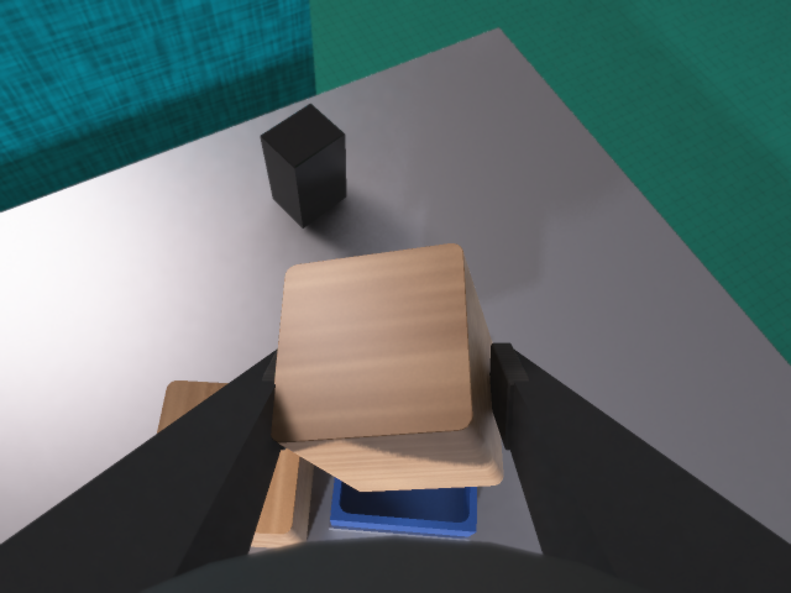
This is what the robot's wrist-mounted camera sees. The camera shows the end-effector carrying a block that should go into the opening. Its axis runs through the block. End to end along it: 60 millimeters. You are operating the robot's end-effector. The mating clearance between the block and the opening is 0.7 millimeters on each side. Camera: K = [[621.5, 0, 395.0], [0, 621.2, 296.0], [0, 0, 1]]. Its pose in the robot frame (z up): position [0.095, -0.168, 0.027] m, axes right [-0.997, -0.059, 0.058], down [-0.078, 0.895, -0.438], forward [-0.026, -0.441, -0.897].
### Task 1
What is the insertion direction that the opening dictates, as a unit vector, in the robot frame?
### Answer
[0.00, 0.00, -1.00]

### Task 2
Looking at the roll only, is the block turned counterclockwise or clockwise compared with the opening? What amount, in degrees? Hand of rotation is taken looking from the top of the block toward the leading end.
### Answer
counterclockwise, 4.2 degrees

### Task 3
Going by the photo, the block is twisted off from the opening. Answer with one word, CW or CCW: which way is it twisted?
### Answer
CCW

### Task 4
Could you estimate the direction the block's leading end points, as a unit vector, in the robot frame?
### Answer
[-0.31, 0.01, -0.95]

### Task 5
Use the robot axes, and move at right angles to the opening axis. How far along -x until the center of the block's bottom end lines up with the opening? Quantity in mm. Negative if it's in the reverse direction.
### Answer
-1.9

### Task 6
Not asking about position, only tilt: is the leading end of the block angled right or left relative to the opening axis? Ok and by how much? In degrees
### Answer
right, 18.2 degrees

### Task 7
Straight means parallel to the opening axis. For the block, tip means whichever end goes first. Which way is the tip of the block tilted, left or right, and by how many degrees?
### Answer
Right, 18.2 degrees

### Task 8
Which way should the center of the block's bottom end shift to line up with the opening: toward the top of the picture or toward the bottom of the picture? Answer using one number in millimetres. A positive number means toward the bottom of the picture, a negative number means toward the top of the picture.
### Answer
+2.6

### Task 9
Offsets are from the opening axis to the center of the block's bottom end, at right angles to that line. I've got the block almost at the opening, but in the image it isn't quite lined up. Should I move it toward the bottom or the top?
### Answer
bottom

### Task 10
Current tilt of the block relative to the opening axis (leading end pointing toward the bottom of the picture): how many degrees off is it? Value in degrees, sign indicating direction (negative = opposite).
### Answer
+1.6
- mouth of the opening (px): [408, 451]
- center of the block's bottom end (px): [425, 413]
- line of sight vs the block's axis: 20.8 degrees
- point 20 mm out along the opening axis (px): [412, 439]
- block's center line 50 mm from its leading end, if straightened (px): [446, 358]
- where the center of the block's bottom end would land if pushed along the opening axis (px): [413, 445]
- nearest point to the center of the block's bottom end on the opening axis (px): [418, 421]
